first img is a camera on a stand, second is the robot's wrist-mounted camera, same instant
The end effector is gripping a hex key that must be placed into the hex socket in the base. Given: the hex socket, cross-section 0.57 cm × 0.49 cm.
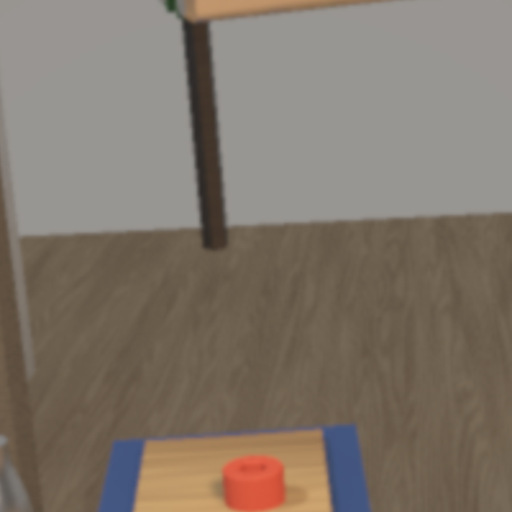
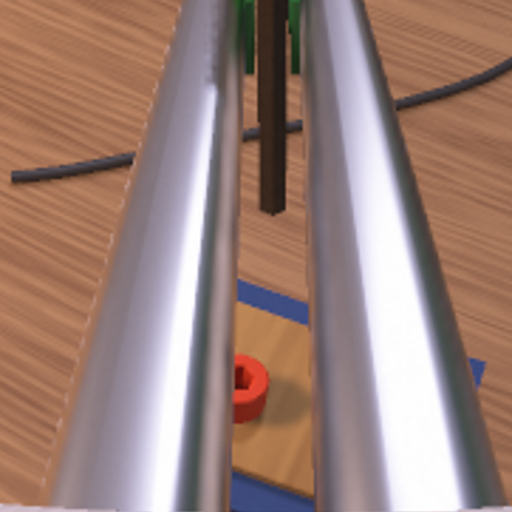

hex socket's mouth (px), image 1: (252, 466)
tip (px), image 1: (215, 246)
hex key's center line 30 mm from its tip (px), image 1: (200, 77)
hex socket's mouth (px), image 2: (238, 377)
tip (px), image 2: (272, 206)
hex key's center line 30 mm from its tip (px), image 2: (272, 47)
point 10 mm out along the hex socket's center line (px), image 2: (244, 344)
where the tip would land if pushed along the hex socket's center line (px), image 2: (246, 364)
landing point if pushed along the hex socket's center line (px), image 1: (233, 467)

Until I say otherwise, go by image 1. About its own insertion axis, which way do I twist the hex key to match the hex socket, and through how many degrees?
Clockwise, through 20 degrees.

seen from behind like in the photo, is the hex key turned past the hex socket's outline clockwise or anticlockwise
anticlockwise

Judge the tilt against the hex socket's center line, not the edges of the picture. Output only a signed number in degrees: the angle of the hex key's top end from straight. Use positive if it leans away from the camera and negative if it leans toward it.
-7

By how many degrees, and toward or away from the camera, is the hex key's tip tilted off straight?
7 degrees, away from the camera.

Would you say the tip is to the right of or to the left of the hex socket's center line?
left

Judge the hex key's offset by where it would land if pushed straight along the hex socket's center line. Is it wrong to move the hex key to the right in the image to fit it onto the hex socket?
No

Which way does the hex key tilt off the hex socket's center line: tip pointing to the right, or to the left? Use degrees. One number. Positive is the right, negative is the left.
0

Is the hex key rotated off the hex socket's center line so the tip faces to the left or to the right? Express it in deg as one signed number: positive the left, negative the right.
0

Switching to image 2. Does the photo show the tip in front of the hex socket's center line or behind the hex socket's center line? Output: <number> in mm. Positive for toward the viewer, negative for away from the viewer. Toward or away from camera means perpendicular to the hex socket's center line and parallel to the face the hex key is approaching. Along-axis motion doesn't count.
-3.3

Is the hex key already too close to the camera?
No
